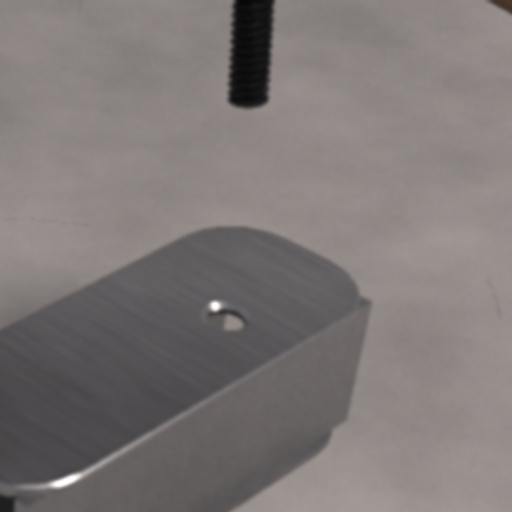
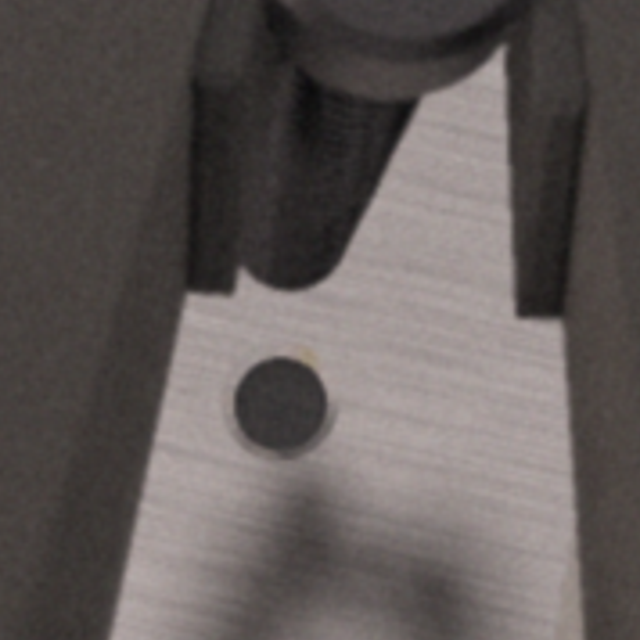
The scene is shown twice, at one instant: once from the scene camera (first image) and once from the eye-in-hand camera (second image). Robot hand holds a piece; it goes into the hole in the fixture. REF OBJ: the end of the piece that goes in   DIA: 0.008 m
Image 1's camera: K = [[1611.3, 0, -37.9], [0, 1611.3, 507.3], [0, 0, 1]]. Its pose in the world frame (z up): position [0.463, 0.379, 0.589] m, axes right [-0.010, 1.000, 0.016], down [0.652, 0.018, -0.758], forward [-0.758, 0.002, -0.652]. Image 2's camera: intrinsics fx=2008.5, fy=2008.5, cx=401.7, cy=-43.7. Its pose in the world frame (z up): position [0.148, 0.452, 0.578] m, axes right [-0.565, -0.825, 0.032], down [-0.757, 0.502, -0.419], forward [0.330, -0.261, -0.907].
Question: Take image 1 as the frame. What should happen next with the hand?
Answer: Swing the piece's back end 5 degrees right and 5 degrees toward the camera, pivoting on its tip. Shift the piece 1.7 mm right. Then guide it straight in.
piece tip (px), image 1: (247, 101)
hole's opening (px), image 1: (225, 315)
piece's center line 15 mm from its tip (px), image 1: (252, 22)
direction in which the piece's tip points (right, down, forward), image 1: [0.05, 0.82, 0.57]
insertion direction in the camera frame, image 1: [-0.02, 0.76, 0.65]
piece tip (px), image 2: (289, 236)
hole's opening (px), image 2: (280, 400)
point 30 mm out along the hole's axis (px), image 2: (271, 311)
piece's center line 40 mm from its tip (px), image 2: (363, 32)
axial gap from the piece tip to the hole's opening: 47.9 mm
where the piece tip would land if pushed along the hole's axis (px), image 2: (299, 396)
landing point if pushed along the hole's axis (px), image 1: (217, 314)
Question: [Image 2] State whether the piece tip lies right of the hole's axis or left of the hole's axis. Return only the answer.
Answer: right
